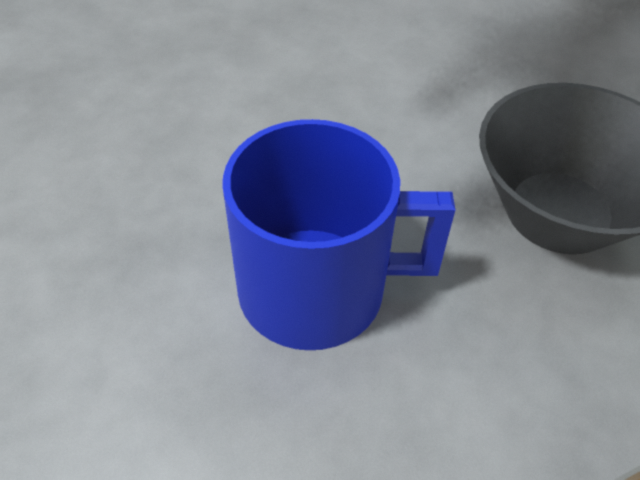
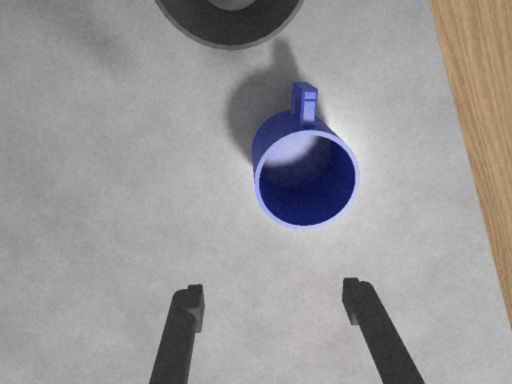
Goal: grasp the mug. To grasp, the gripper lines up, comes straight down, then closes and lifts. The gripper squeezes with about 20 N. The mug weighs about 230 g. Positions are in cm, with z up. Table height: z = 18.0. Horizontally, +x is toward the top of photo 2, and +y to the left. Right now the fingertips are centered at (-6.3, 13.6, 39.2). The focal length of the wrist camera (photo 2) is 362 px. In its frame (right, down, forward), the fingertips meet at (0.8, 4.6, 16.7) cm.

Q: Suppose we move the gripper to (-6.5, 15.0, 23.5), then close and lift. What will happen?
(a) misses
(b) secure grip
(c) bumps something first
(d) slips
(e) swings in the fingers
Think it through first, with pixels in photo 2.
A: Open fingertips: (205, 180) and (279, 177)
Their height above the table: 5.5 cm
Way in: clear.
The fingers overlap it by 3.3 cm from their tips.
Width at the pads: 0.4 cm
Once gripped, the pads press on it about 5° from head-on.
Weight: about 230 g
Center of mass: (298, 156), 4.1 cm horizontally from the middle of where it's gripped
The pads can hold that.
Answer: b

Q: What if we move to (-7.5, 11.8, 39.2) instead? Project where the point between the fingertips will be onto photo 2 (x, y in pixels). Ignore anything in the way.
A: (309, 312)

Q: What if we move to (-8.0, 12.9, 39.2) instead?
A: (287, 320)
